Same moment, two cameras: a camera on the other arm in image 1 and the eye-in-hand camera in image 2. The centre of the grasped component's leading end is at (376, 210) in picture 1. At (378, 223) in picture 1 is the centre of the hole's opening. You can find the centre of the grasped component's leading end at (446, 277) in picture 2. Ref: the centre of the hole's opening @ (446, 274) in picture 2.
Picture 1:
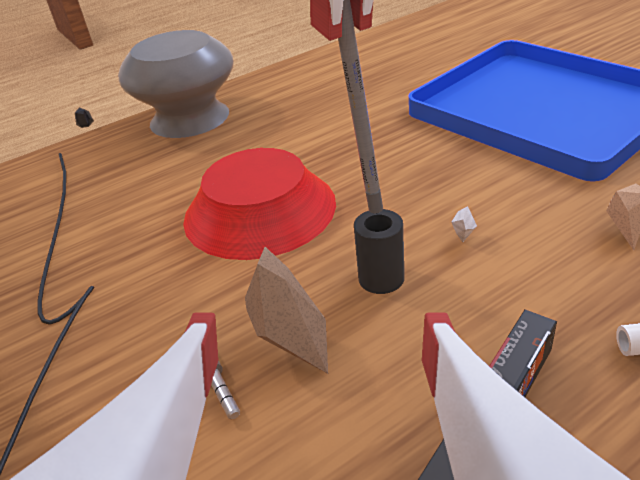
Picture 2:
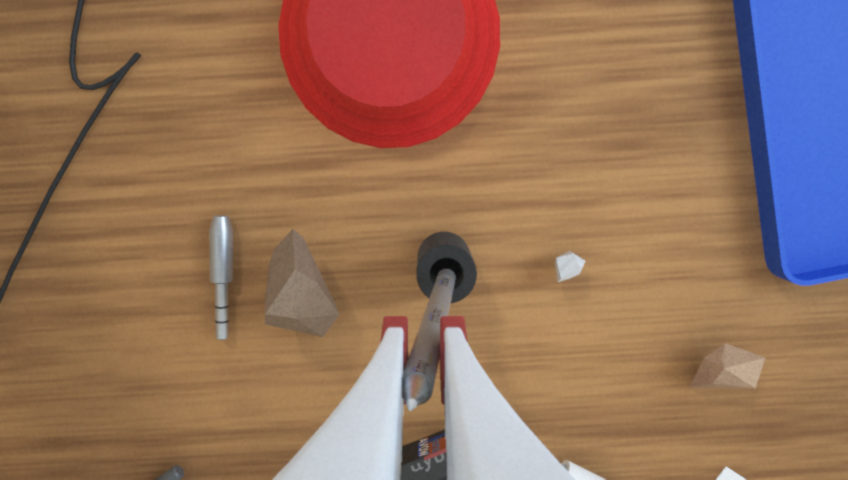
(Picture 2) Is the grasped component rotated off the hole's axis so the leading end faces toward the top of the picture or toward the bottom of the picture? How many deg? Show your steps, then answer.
Leading end at (446, 277)
50 mm back along its center line: (438, 305)
If it were straight, that would be at (451, 308)
The difference has a component of 3.2 px toward the top of the picture
At about 2.79 px/mm, that's 3.2 / 2.79 = 1.1 mm
Its back end leans asin(1.1 / 50) = 1° that way, so its leading end points toward the bottom of the picture
Answer: down, 1°

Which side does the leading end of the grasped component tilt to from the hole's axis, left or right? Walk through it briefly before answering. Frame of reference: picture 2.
Leading end at (446, 277)
50 mm back along its center line: (438, 305)
If it were straight, that would be at (451, 308)
The difference has a component of 12.6 px left
At about 2.87 px/mm, that's 12.6 / 2.87 = 4.4 mm
Its back end leans asin(4.4 / 50) = 5° that way, so its leading end points right
Answer: right

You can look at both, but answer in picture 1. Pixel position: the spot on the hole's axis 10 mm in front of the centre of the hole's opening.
(377, 208)

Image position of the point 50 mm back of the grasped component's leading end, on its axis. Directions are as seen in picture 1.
(362, 128)

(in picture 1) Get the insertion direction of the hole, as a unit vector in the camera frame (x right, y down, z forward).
[0.11, 0.77, 0.62]

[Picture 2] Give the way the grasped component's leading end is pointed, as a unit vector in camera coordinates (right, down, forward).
[0.09, -0.14, 0.99]

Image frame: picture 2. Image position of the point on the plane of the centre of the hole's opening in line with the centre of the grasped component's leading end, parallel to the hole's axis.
(445, 273)

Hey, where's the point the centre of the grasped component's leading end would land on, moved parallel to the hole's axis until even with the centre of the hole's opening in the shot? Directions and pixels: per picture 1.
(376, 222)
